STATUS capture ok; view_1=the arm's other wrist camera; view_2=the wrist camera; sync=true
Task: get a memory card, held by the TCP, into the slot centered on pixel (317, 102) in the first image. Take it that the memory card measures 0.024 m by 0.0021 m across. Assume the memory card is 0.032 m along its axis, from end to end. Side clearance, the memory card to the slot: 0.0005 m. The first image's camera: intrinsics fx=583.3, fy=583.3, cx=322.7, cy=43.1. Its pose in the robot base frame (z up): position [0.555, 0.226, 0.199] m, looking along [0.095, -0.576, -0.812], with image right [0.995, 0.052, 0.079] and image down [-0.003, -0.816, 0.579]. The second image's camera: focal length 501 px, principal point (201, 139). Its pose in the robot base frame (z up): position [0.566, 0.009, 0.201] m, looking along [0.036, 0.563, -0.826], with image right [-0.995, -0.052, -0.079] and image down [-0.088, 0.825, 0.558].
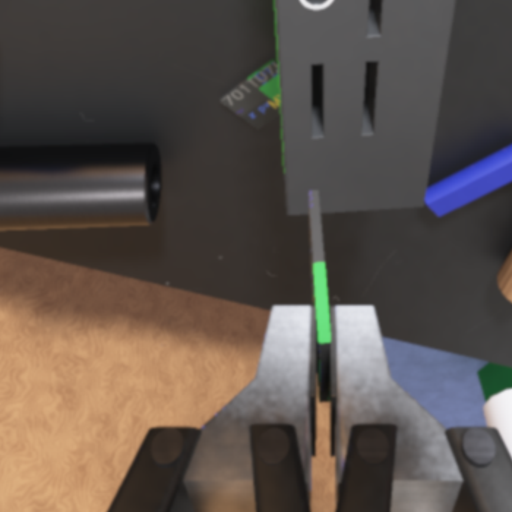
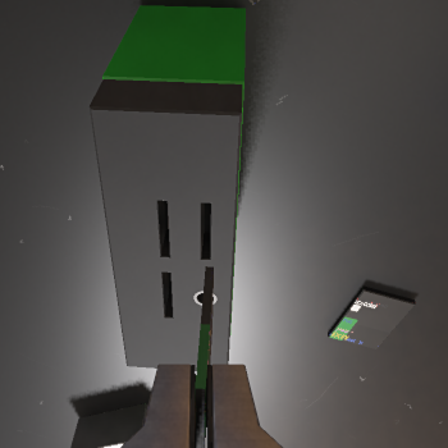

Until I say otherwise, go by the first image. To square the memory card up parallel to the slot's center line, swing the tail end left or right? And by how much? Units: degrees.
1° right

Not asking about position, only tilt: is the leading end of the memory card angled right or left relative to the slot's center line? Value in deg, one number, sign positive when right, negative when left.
1

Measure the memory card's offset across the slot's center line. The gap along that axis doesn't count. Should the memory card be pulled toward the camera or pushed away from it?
pulled

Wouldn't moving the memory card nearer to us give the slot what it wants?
Yes
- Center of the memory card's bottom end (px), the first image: (314, 224)
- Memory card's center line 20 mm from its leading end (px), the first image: (320, 310)
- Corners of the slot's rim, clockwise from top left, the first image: (311, 65), (323, 64), (323, 136), (312, 137)
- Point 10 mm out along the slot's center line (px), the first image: (320, 129)
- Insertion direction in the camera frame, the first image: [-0.08, -0.58, 0.81]
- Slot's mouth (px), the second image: (205, 232)
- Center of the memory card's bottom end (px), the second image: (209, 298)
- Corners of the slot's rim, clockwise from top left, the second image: (201, 203), (210, 203), (210, 259), (201, 259)
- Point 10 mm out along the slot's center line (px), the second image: (203, 255)
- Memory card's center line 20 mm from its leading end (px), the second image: (204, 368)
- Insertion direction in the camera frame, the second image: [0.08, -0.56, 0.83]
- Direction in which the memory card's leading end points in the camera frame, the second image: [0.07, -0.53, 0.84]
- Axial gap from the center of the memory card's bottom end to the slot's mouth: 3.20 cm
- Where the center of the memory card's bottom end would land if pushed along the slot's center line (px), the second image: (215, 215)
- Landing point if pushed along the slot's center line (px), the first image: (306, 125)

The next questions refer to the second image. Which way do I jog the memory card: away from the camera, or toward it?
away

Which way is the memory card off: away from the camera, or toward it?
toward
